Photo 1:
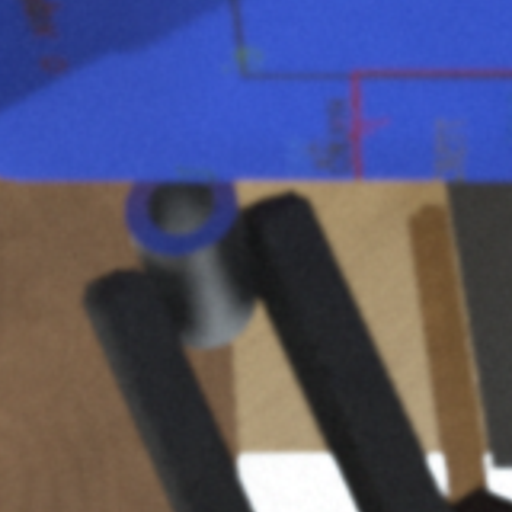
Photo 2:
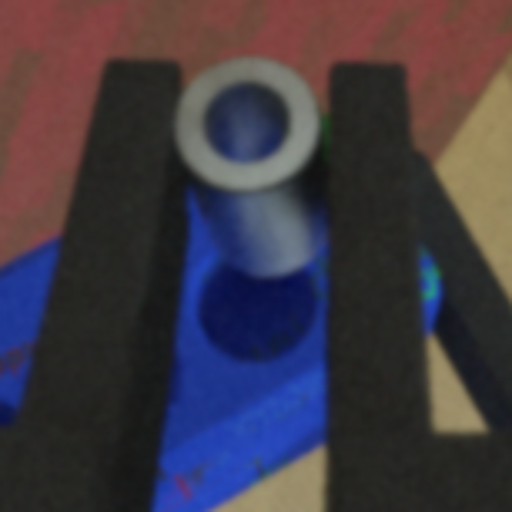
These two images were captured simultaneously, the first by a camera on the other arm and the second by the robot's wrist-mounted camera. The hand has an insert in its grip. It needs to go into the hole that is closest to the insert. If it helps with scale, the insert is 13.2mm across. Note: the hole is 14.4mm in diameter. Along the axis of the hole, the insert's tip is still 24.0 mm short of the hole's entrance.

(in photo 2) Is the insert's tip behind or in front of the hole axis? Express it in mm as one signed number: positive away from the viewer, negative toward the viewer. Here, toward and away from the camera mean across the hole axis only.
2
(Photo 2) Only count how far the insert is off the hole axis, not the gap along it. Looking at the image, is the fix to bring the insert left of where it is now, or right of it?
The fix is to bring it left.
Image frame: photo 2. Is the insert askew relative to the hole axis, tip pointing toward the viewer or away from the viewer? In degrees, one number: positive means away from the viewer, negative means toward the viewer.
0
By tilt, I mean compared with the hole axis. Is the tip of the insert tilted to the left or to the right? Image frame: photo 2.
The tip is tilted to the right.
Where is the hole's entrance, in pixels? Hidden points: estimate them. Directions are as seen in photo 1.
(187, 85)
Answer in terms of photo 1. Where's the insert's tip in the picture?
(181, 204)
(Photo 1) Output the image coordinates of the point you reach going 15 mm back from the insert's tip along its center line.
(198, 266)
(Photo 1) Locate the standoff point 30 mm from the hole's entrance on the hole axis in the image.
(214, 235)
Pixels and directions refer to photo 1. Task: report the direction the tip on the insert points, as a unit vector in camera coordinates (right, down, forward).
[-0.03, -0.66, -0.75]
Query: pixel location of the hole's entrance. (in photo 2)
(254, 299)
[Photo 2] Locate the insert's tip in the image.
(268, 214)
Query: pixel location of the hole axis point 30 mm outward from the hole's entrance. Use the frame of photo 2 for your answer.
(239, 215)
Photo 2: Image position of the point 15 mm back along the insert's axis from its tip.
(256, 161)
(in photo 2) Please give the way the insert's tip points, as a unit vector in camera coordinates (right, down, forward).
[0.04, 0.38, 0.92]
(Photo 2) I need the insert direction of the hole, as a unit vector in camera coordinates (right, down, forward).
[0.00, 0.38, 0.93]
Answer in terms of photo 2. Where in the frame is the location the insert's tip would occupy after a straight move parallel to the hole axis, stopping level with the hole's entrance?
(276, 280)
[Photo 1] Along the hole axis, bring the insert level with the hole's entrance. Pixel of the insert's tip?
(155, 79)
